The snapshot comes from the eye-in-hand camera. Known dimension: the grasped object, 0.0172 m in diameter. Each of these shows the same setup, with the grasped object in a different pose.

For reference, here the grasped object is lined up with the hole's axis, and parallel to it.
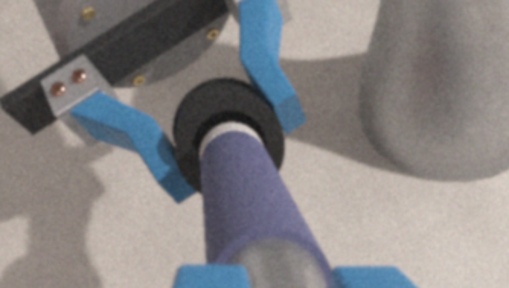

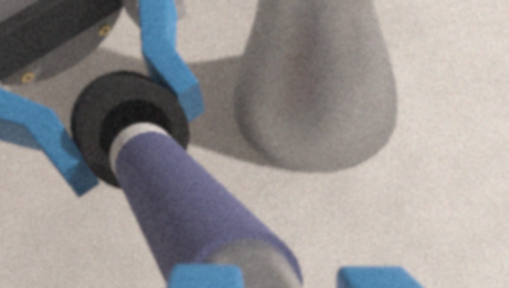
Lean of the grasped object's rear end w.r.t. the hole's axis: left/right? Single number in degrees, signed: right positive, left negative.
0
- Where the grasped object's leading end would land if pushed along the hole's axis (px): x=135, y=146

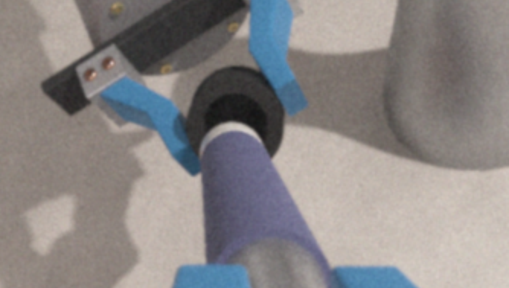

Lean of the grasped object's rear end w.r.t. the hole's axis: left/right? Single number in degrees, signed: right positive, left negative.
6
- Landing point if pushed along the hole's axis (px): x=234, y=132

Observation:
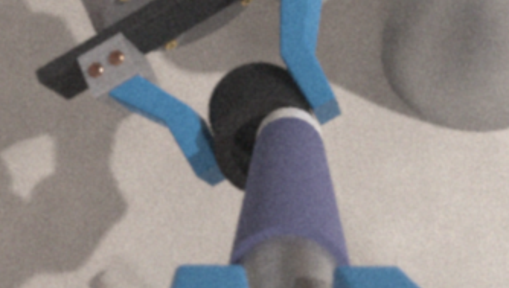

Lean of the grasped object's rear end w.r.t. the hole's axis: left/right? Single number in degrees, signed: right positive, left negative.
-5
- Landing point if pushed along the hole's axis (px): x=283, y=121

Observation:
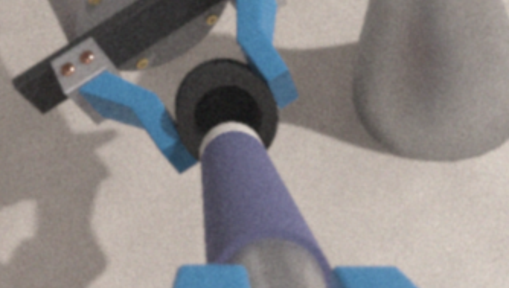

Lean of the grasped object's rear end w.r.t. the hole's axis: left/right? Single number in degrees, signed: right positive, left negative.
0
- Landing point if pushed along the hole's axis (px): x=226, y=137
